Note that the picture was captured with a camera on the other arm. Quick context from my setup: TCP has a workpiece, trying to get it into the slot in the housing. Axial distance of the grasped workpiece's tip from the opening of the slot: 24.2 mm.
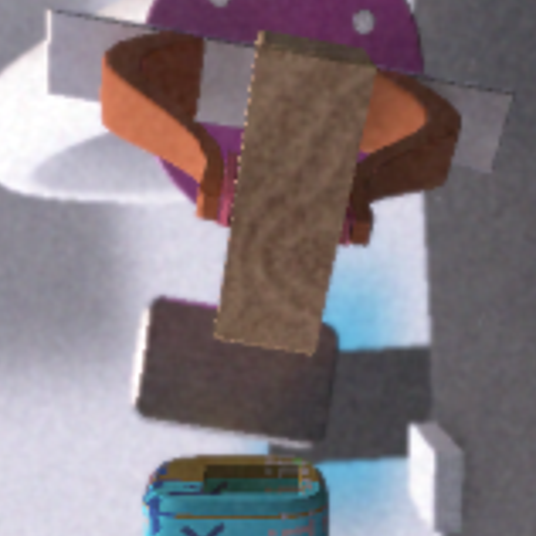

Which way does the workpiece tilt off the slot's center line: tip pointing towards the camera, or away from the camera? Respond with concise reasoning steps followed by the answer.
If it were straight, the workpiece would be seen about 82° from end-on
It's seen about 68° from end-on
Its back end leans 82 - 68 = 14° towards the camera, so its tip points away from the camera
Answer: away

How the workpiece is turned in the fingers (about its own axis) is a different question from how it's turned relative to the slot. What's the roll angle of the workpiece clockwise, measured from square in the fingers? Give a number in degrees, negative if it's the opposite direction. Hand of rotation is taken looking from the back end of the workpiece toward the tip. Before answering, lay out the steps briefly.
Across its tip, its midline runs from (219, 321) to (308, 335)
Square in the fingers, that would run from (219, 321) to (308, 335)
So it's rolled about 0°
Answer: 0
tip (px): (264, 328)
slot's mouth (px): (252, 477)
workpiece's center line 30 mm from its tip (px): (301, 122)
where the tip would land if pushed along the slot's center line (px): (263, 477)
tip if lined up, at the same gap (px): (252, 328)
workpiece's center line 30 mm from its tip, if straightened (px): (265, 116)
